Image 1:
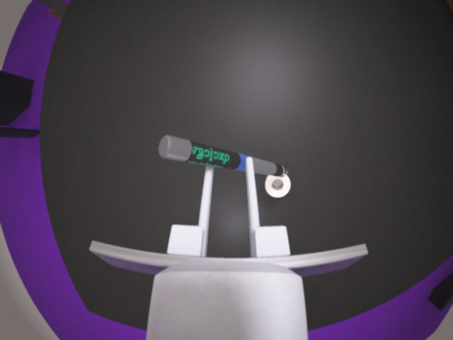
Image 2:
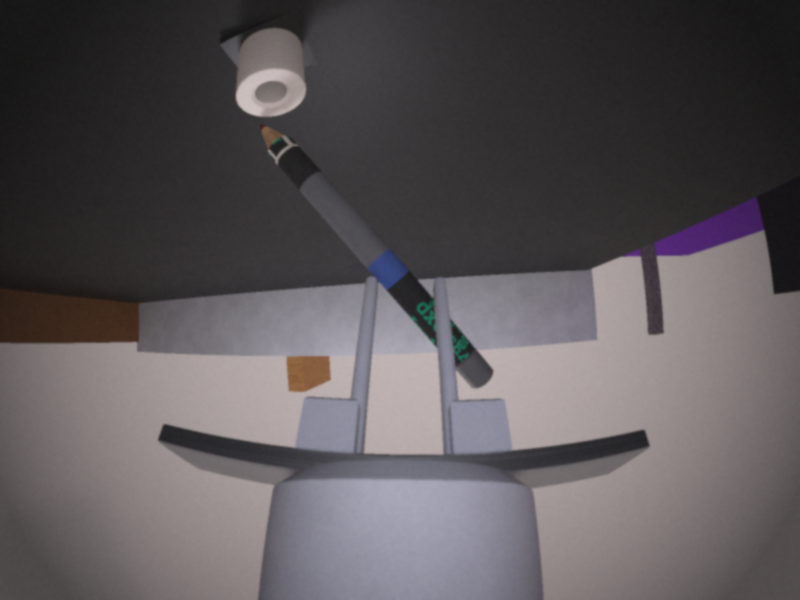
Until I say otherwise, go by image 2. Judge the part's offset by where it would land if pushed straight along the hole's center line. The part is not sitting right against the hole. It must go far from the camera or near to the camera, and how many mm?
Near to the camera, by 16.8 mm.
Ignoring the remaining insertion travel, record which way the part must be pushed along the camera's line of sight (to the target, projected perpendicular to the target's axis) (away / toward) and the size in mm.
Toward, 16.8 mm
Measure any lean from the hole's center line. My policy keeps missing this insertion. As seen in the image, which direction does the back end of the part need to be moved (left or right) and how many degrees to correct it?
Left, 30 degrees
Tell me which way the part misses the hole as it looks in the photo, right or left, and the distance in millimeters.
Left, 4.8 millimeters
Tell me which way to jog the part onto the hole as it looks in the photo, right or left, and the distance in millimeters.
Right, 4.8 millimeters
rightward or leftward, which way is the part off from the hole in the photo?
leftward
